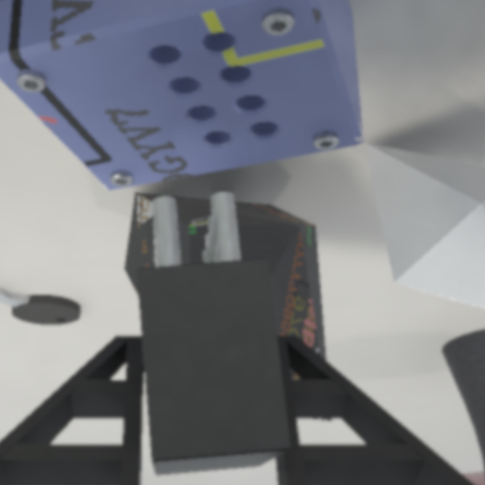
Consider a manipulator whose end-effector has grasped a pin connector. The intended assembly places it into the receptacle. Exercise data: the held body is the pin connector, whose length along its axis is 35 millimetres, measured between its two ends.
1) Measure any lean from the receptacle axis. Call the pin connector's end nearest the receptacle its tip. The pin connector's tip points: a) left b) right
a
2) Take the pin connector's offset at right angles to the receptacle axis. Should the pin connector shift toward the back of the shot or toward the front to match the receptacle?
Toward the front
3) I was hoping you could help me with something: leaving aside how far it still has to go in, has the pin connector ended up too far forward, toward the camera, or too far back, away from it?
back
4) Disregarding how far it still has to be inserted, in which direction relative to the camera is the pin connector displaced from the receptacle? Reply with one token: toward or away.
away
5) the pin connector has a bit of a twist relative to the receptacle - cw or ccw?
cw
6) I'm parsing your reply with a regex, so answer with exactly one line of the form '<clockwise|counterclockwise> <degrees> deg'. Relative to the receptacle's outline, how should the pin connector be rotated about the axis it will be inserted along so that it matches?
counterclockwise 21 deg
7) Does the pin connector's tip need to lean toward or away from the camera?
It needs to lean away from the camera.
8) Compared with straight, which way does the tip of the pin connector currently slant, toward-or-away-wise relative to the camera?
Toward the camera
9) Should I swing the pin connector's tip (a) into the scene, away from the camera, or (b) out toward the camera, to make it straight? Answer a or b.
a
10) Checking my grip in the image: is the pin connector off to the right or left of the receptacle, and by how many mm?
Left, 4.5 mm
